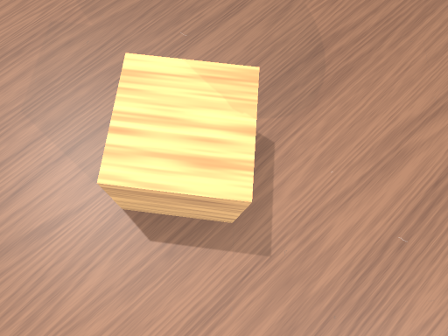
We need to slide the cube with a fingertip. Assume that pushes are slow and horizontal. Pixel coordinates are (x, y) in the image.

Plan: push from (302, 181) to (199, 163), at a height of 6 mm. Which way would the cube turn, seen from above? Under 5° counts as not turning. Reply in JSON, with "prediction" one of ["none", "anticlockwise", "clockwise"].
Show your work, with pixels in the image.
In the image, it goes mostly left.
The center of mass is at (183, 145). Projected to the push's height, it's at (183, 160).
The push's line passes through the center of mass.
Pushing left, through the center of mass, slides it with almost no turn.
Answer: {"prediction": "none"}
